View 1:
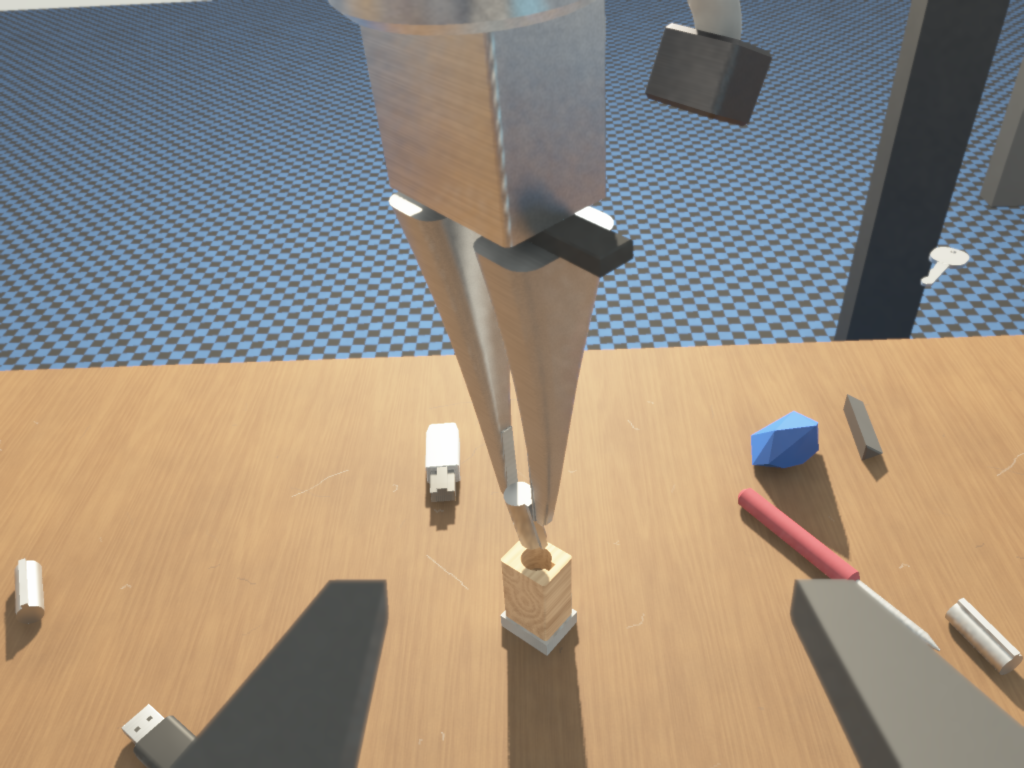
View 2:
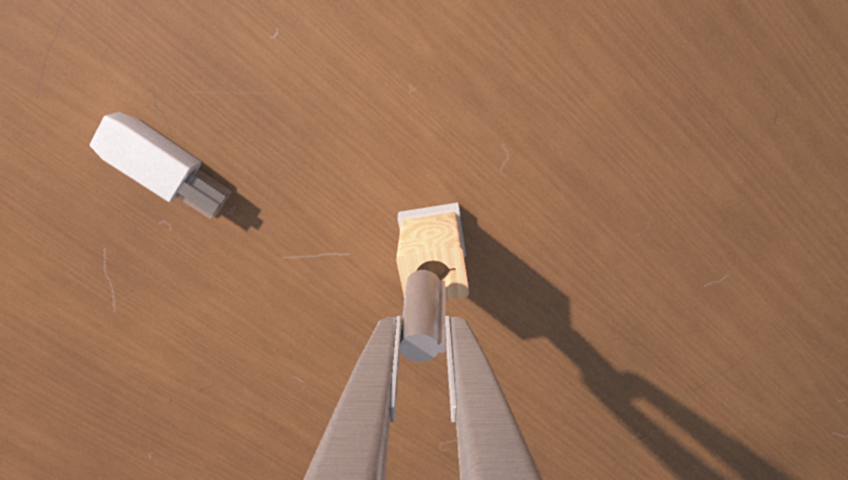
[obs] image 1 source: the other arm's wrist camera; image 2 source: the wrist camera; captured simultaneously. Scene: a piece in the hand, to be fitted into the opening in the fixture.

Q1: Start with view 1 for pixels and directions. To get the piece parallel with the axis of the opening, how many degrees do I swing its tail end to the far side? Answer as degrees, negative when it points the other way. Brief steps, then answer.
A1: Tip at (533, 537)
20 mm back along its center line: (522, 506)
If it were straight, that would be at (531, 500)
The difference has a component of 4.3 px to the near side
At about 1.98 px/mm, that's 4.3 / 1.98 = 2.2 mm
Its tail end leans asin(2.2 / 20) = 6° that way, so its tip points to the far side
So: 6
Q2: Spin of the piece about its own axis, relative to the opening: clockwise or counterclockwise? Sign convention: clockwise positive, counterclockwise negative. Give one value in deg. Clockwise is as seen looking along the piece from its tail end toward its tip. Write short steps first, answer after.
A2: Across its tip, its midline runs from (523, 546) to (543, 528)
Matched to the opening, that would run from (524, 547) to (541, 527)
So it's rolled about 10° clockwise
So: 10
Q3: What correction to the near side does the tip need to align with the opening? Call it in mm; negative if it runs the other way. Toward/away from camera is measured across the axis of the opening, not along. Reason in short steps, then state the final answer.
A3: View 1: tip at (533, 537), opening at (536, 558)
View 2: tip at (423, 283), opening at (433, 276)
Let g be the gap along the axis, d the offset away from view 1's camera, and s the offset to the right in view 1
s ≈ -0.8 mm
In view 1 it looks 7.8 mm out along the axis: 0.65 g + 0.76 d = 7.8
In view 2 it looks 2.0 mm out along the axis: 0.45 g - 0.6 d - 0.66 s = 2.0
Solving: g = 7.9 mm, d = 3.5 mm
So: 3.5
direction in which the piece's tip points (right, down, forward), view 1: [0.22, 0.70, 0.68]
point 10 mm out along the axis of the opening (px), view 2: (433, 291)
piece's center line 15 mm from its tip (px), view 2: (421, 316)
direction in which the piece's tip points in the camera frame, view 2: [0.04, -0.57, 0.82]
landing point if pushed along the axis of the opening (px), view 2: (423, 272)
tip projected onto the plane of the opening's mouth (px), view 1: (533, 551)
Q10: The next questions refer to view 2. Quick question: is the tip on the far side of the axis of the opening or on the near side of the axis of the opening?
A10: near side
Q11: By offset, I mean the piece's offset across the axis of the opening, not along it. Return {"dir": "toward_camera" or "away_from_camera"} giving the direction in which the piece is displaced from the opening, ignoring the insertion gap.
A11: {"dir": "toward_camera"}
